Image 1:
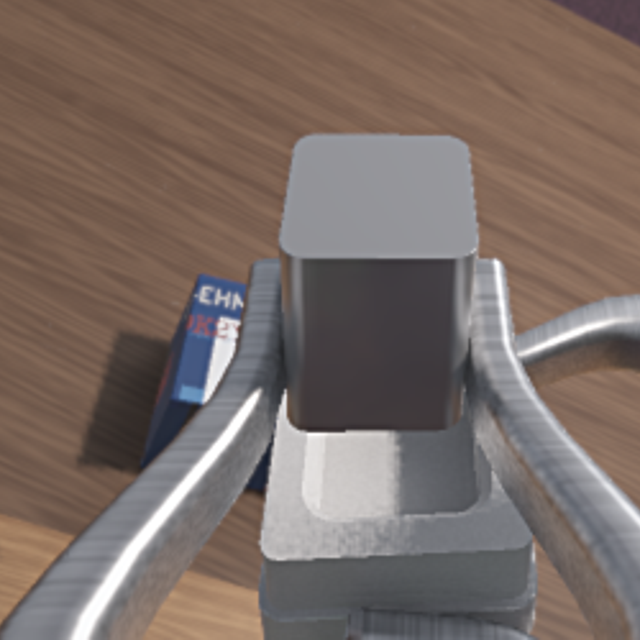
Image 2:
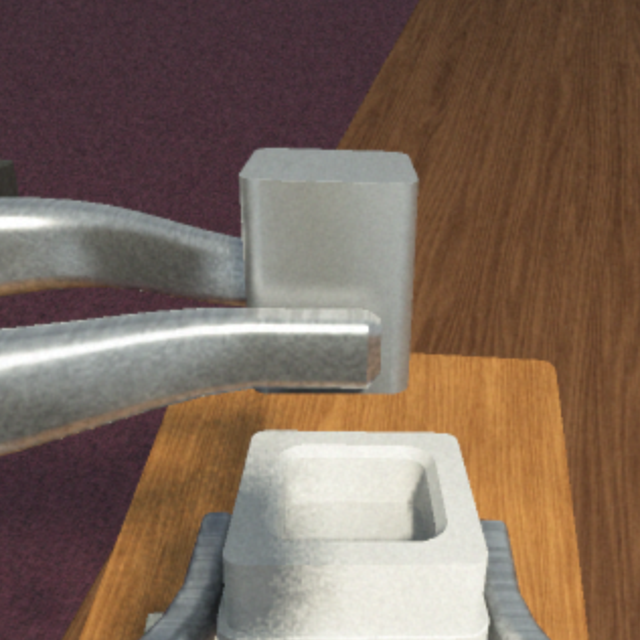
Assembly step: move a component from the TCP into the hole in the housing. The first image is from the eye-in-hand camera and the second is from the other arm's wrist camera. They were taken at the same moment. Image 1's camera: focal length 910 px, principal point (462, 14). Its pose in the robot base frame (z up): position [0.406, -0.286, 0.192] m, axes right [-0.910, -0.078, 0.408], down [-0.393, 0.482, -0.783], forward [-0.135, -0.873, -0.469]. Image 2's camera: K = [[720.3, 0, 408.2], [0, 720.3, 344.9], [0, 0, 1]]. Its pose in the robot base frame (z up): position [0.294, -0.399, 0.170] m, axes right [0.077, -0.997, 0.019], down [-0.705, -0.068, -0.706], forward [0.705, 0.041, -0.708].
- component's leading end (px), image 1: (376, 358)
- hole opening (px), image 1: (398, 432)
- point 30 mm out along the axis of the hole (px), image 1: (395, 304)
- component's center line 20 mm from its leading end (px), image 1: (379, 261)
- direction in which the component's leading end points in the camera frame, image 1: [-0.06, 0.87, 0.49]
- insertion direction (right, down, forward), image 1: [-0.02, 0.88, 0.48]
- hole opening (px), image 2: (356, 488)
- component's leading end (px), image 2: (331, 359)
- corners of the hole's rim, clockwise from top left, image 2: (287, 448), (424, 450), (439, 535), (273, 534)
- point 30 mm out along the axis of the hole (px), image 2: (362, 333)
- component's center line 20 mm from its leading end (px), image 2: (331, 246)
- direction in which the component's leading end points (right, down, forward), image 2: [-0.04, 0.91, 0.42]
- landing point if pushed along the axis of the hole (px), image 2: (329, 479)
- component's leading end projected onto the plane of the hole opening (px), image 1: (380, 460)

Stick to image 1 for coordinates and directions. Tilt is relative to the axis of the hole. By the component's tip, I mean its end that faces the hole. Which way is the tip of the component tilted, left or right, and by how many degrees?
Left, 2 degrees

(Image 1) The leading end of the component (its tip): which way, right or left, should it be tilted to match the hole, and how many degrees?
Right, 2°

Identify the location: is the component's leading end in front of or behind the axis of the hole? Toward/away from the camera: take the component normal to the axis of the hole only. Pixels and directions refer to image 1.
in front

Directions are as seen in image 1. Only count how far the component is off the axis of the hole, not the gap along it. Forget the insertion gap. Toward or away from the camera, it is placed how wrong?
Too much toward the camera

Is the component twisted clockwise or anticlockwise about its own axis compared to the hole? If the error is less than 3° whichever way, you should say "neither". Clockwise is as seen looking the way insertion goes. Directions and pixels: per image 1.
neither

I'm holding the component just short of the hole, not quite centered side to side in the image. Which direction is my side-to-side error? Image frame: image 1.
Leftward.

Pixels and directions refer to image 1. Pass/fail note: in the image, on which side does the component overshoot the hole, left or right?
Left
